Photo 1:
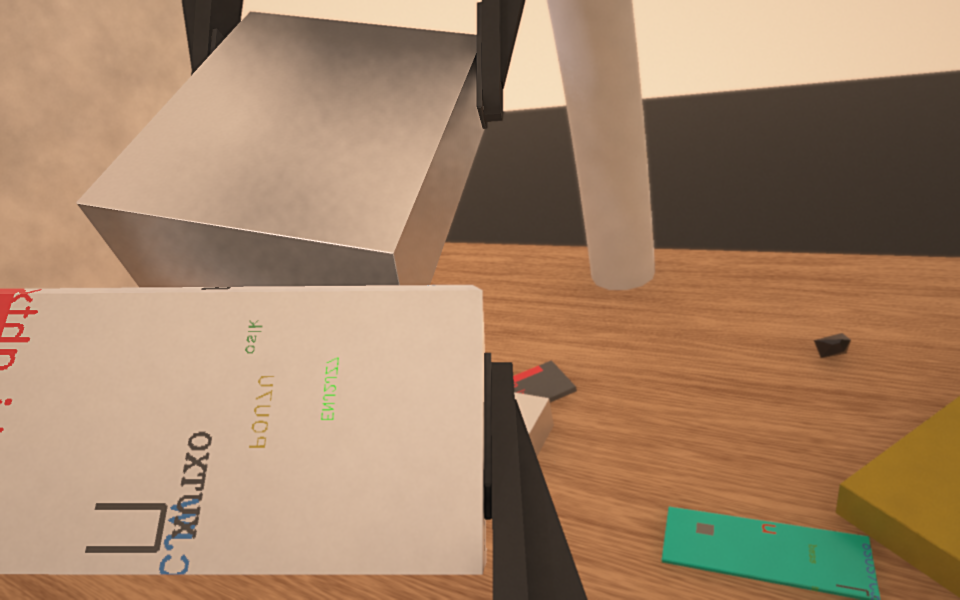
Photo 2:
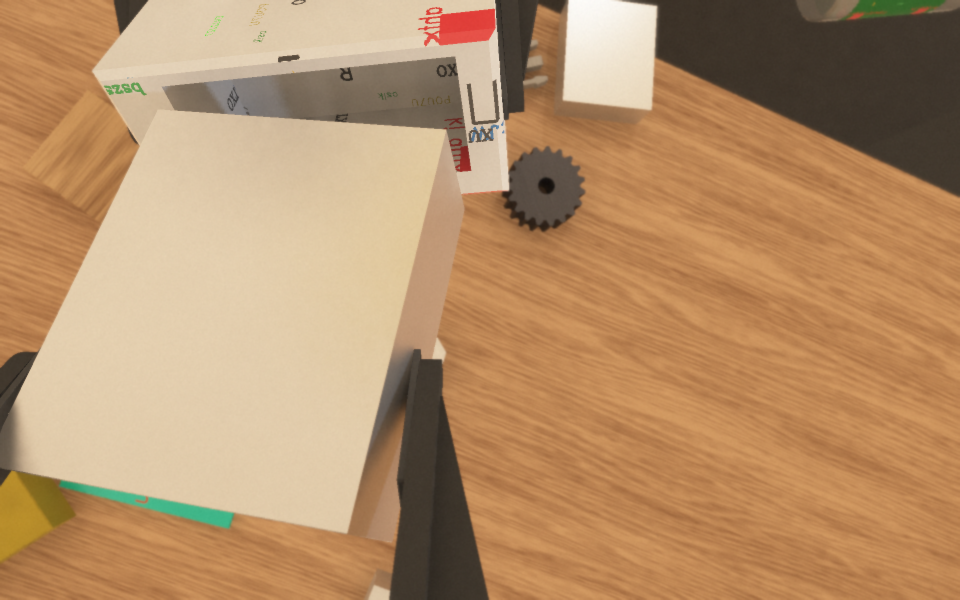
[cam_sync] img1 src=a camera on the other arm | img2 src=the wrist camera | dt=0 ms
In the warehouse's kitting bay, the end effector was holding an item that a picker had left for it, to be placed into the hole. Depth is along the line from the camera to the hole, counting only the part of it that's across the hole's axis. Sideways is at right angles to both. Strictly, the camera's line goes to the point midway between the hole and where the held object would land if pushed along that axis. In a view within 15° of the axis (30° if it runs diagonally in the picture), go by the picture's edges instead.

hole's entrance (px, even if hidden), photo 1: (242, 322)
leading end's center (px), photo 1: (252, 276)
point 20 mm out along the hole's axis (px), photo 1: (257, 226)
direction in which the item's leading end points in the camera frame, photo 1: [-0.21, 0.78, -0.59]
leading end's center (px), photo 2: (320, 161)
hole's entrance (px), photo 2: (326, 131)
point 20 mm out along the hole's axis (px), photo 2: (310, 189)
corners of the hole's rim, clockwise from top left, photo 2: (161, 86), (455, 56), (471, 170), (220, 193)
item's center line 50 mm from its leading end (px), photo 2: (243, 387)
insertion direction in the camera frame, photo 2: [-0.01, -0.77, 0.64]
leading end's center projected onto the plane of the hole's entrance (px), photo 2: (327, 134)
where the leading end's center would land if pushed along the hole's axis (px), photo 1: (245, 324)
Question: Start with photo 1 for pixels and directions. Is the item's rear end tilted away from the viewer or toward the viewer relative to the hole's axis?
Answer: away
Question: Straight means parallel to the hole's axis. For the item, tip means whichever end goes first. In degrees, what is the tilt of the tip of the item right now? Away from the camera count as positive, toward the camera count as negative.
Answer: -10°
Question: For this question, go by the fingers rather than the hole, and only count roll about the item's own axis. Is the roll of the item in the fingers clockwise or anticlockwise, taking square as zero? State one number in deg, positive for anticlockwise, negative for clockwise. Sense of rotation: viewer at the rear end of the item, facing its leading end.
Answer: 7
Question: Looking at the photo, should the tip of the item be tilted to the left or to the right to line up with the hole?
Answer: To the right.
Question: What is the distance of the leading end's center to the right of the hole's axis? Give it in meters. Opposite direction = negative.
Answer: 0.000
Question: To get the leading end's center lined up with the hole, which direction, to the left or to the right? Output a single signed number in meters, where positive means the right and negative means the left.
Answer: 0.000
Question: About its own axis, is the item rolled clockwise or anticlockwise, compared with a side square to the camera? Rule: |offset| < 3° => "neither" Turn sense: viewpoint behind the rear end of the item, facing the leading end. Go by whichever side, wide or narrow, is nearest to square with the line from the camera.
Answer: clockwise
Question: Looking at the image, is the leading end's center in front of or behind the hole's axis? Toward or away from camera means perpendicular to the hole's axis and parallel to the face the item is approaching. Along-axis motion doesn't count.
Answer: behind
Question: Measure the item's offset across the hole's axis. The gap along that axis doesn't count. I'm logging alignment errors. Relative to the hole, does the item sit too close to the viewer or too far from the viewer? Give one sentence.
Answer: It sits too far from the viewer.
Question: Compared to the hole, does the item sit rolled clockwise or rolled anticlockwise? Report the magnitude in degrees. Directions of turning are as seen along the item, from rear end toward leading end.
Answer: clockwise, 1°
